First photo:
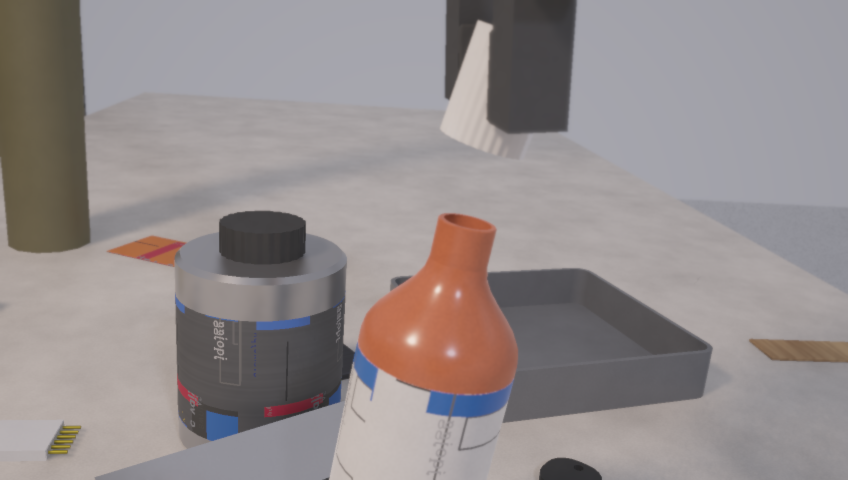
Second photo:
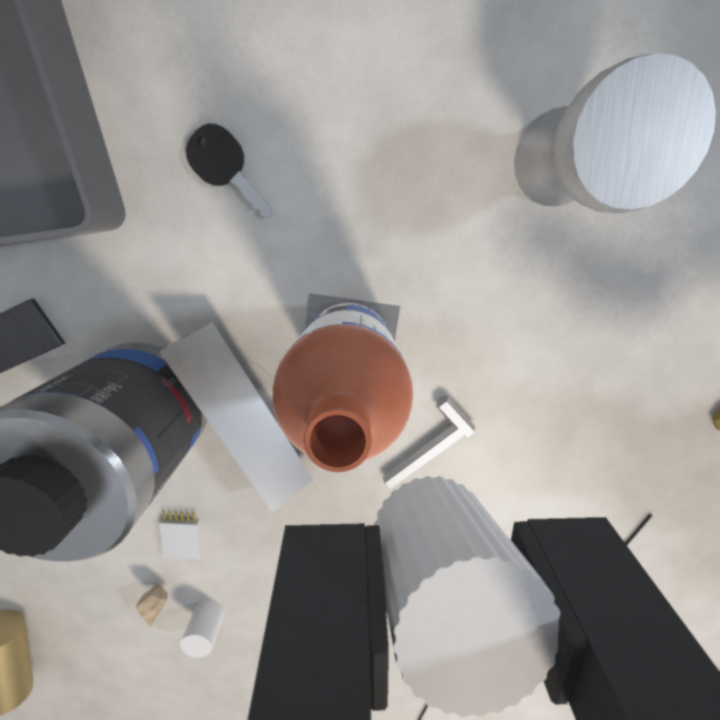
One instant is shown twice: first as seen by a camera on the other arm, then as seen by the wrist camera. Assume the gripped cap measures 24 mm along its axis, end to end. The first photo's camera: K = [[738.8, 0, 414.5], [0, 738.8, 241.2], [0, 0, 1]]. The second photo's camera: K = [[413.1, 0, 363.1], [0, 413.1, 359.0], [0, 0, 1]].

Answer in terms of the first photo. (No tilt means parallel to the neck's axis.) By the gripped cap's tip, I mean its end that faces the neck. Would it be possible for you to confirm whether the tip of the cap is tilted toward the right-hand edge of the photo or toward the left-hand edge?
It is tilted toward the left-hand edge.
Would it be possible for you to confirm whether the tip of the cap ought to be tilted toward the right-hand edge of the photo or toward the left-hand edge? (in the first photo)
It ought to be tilted toward the right-hand edge.
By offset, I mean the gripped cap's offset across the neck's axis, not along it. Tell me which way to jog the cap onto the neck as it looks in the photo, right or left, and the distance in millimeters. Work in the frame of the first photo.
Right, 1.0 millimeters
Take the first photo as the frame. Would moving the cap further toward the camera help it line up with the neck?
No
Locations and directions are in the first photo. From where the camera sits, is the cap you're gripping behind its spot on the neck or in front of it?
In front
